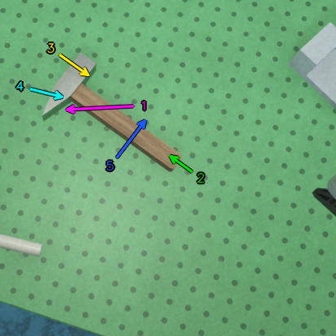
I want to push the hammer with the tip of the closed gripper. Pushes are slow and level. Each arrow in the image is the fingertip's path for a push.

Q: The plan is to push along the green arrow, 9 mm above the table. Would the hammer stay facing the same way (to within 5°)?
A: Yes
